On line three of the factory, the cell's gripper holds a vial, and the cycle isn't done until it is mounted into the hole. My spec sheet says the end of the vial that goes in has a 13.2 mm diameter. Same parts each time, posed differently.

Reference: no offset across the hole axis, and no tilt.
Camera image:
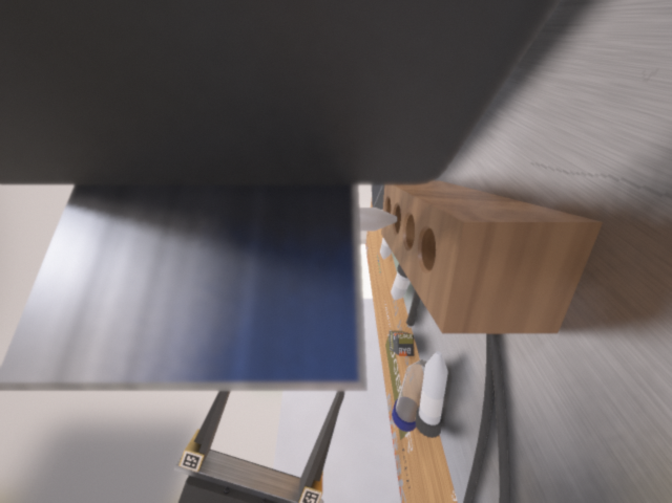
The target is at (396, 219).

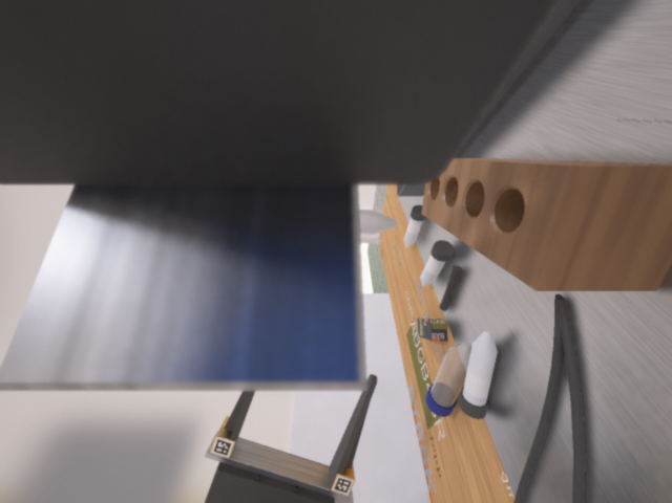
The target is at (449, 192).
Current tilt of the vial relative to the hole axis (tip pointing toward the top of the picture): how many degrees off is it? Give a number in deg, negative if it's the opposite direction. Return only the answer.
-3

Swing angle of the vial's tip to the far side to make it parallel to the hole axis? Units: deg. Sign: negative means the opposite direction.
3

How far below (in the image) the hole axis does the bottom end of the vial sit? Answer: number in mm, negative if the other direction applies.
16.9

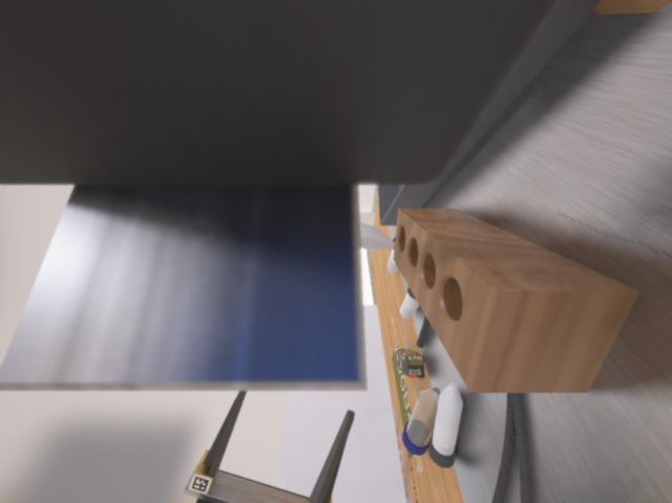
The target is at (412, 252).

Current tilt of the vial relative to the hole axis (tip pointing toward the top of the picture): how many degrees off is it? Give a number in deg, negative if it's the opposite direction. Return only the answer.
-18

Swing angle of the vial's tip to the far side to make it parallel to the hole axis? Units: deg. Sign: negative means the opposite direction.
7

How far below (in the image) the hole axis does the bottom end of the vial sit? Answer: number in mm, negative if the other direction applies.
-3.7

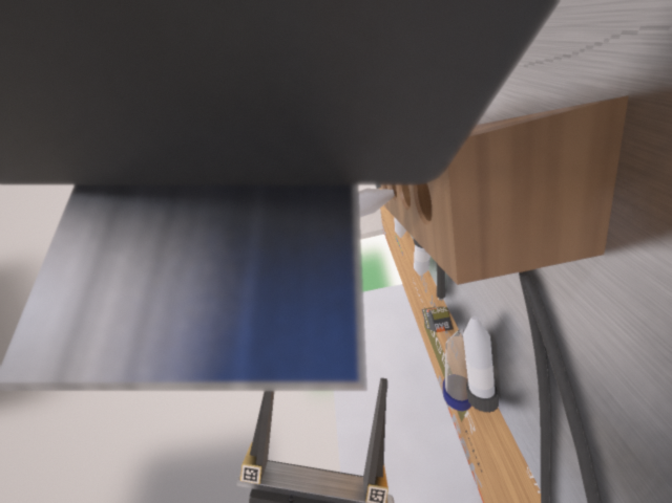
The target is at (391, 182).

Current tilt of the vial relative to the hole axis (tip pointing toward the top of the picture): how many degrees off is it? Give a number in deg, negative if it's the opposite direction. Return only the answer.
5

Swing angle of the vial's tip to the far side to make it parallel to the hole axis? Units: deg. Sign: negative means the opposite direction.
12

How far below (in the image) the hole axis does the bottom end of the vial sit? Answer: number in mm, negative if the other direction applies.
5.1

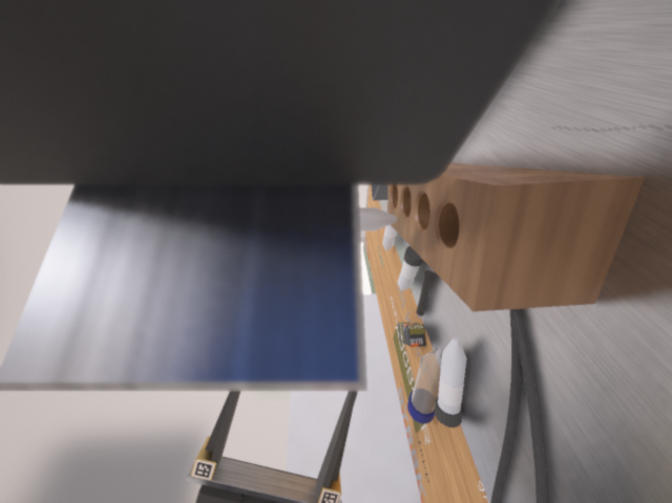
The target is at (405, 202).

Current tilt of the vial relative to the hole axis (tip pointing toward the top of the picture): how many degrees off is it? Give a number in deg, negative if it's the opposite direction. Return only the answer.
-3

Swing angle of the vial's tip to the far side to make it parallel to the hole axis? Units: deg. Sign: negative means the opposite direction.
1

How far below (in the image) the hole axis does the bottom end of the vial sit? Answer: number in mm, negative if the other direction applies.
8.9

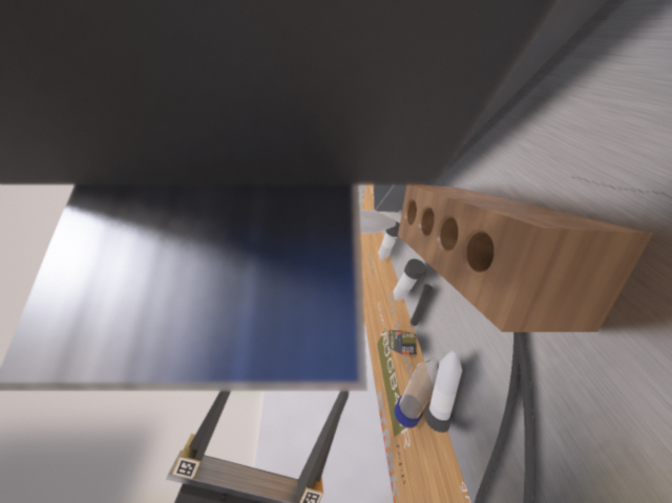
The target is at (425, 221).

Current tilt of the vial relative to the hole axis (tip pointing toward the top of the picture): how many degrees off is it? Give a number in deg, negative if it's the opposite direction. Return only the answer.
0

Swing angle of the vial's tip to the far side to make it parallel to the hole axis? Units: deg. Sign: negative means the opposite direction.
3

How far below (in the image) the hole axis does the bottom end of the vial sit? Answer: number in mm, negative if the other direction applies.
1.7

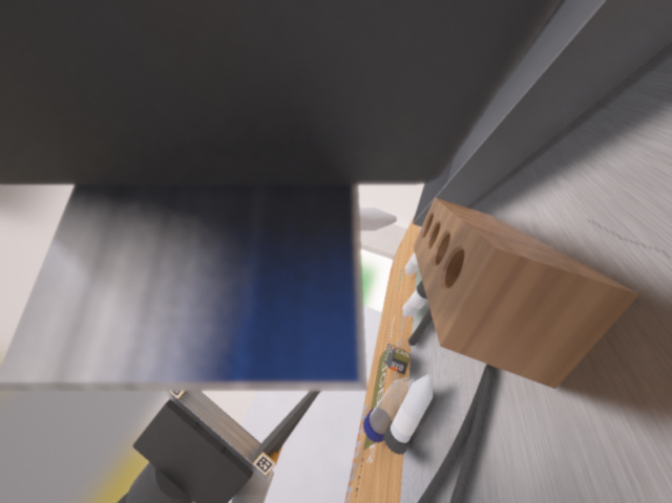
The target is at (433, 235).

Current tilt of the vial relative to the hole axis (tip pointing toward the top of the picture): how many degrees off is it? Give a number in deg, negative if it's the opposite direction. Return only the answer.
18

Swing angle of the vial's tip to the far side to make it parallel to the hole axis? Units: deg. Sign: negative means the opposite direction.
-9

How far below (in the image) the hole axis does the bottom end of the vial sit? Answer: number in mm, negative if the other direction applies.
-2.2

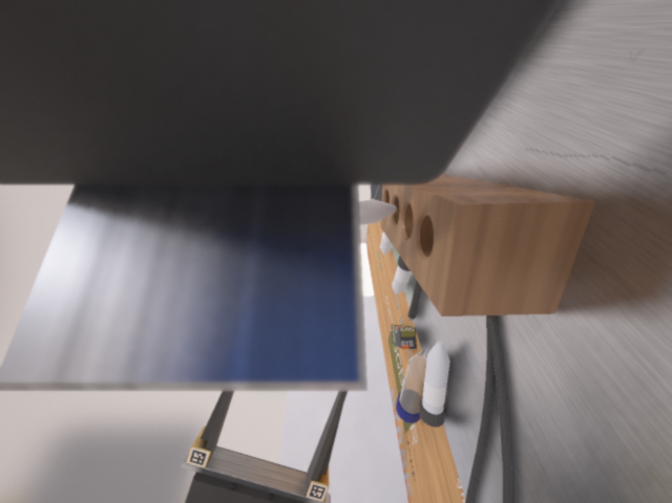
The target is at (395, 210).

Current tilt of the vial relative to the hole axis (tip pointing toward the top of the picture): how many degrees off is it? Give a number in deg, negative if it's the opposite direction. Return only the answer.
6

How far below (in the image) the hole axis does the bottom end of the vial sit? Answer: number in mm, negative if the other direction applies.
-1.2
